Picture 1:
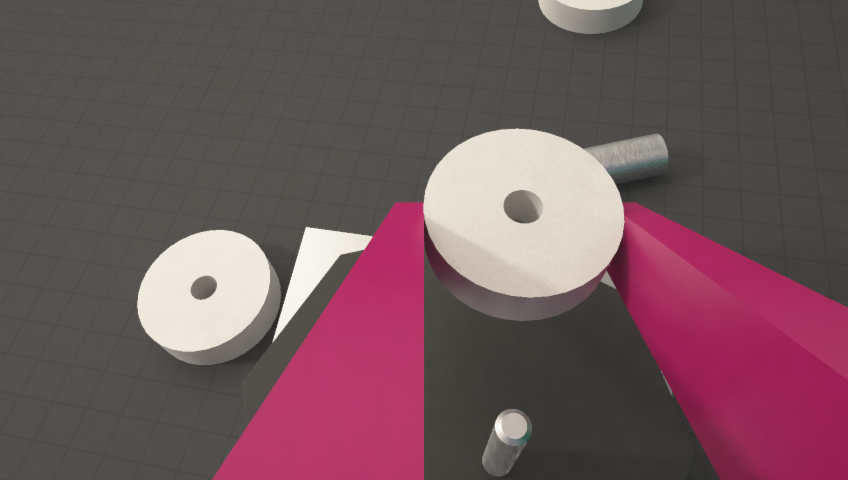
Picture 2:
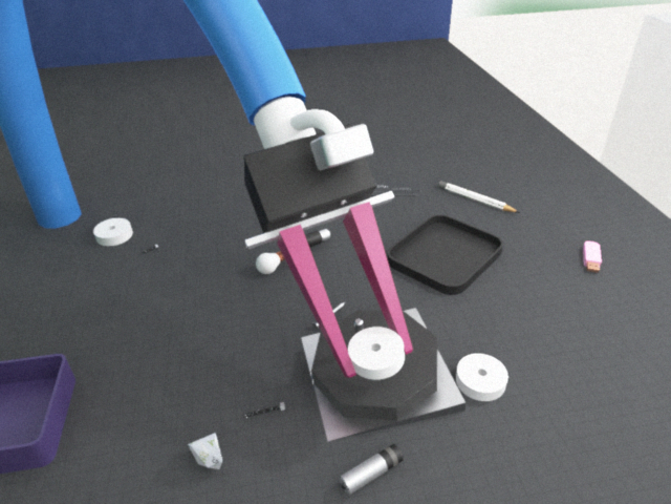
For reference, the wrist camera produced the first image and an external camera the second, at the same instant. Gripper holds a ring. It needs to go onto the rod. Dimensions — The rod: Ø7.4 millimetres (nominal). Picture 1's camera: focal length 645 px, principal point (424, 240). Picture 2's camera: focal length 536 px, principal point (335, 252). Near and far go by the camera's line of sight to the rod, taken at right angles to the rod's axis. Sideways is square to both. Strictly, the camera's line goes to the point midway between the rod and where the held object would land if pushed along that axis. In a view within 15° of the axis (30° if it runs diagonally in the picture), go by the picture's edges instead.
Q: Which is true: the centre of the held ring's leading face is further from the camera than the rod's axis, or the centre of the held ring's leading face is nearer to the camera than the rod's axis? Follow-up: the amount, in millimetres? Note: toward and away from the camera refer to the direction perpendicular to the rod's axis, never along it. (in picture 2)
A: Nearer, 42.4 mm
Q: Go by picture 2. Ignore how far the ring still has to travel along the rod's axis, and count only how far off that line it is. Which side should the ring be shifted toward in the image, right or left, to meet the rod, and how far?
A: Left, 11.7 mm
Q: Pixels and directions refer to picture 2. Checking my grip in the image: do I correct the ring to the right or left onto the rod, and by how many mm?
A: Left, 11.7 mm
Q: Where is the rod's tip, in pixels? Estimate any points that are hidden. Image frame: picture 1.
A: (514, 425)
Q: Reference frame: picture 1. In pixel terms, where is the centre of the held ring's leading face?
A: (516, 235)
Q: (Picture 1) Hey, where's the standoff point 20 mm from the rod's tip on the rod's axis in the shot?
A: (528, 396)
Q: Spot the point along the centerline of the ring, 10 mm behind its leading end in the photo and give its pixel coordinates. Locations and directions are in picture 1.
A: (521, 212)
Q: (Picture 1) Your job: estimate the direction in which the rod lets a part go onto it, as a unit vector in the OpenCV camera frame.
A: [0.00, 0.50, 0.87]
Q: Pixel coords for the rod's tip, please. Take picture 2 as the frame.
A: (358, 321)
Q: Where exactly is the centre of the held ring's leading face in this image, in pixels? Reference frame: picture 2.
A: (376, 357)
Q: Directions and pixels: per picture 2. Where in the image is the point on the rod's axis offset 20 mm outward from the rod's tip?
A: (356, 304)
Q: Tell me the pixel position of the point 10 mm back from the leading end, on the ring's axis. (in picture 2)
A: (375, 349)
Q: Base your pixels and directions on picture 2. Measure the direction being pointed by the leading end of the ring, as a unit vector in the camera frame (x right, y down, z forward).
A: [0.12, 0.78, 0.62]
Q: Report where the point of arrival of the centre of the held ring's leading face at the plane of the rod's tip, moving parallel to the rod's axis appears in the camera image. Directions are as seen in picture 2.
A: (376, 357)
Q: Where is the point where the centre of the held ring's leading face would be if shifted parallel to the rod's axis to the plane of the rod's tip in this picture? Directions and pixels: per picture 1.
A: (516, 235)
